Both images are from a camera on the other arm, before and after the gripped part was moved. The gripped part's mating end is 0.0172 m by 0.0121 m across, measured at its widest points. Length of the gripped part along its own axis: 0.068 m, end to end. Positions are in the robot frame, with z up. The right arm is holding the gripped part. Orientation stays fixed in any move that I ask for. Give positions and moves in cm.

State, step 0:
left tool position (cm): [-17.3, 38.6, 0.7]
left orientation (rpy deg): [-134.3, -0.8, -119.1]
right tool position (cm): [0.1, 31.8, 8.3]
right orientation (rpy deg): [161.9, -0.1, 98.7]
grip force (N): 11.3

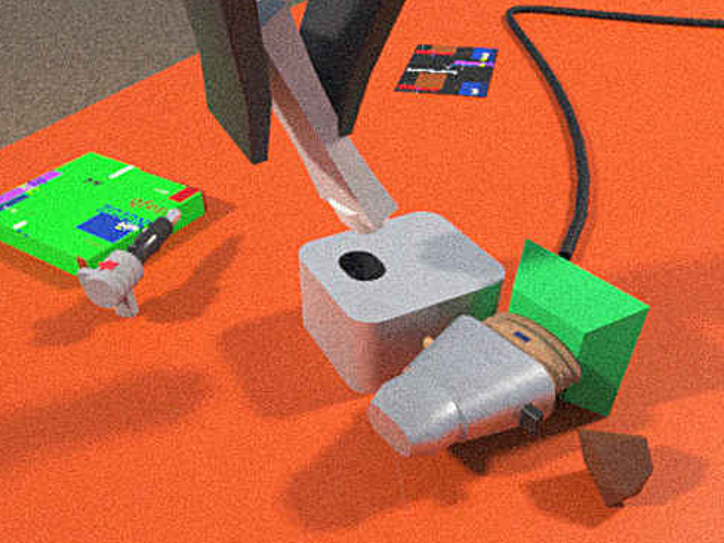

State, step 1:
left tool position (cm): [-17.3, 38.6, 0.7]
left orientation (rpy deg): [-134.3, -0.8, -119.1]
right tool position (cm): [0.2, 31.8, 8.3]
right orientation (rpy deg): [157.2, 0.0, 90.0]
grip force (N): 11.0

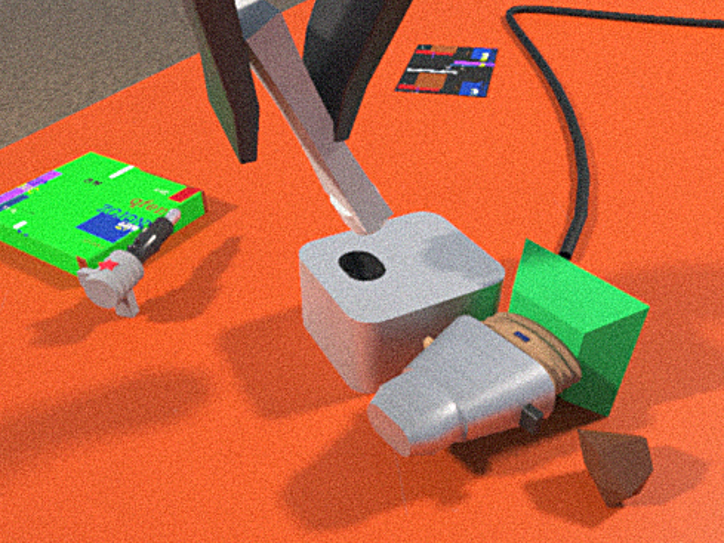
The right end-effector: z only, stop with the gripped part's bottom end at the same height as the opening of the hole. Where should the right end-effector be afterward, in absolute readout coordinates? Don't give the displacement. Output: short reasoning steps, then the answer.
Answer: Now at [0.2, 31.8, 8.3]
Move by [0.0, 0.0, -2.0]
x: 0.2 + 0.0 = 0.2
y: 31.8 + 0.0 = 31.8
z: 8.3 - 2.0 = 6.3
Final answer: [0.2, 31.8, 6.3]
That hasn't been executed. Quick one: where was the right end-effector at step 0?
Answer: [0.1, 31.8, 8.3]
